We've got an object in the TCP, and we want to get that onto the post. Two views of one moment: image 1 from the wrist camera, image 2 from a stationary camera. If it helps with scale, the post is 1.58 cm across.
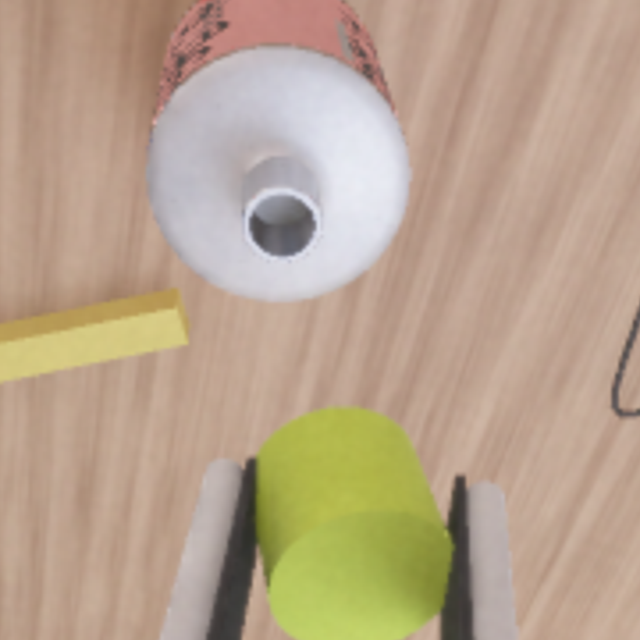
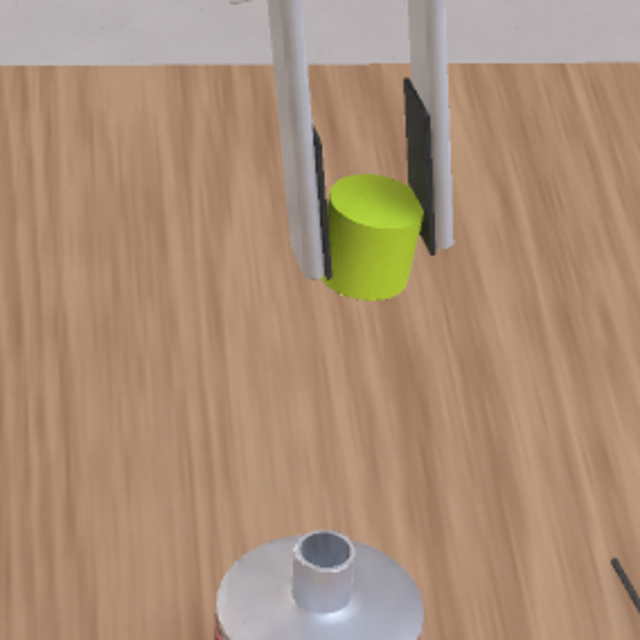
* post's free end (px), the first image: [282, 226]
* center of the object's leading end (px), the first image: [333, 476]
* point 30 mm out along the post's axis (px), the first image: [287, 302]
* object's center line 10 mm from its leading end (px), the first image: [348, 527]
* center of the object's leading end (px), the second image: [361, 273]
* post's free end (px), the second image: [325, 550]
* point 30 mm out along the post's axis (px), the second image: [333, 461]
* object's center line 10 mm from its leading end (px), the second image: [369, 237]
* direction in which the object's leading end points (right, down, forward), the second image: [-0.13, 0.74, 0.66]
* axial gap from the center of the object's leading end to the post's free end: 83.3 mm
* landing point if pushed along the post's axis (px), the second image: [335, 536]
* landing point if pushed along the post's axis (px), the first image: [304, 204]

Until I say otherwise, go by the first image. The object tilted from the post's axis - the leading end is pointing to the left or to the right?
left

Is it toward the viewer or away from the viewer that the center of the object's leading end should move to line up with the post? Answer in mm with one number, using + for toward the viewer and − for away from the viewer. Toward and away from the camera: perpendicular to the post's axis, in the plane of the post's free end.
-3.9

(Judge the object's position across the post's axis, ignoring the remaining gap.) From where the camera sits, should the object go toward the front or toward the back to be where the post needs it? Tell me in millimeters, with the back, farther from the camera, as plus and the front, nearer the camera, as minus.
+3.9 mm
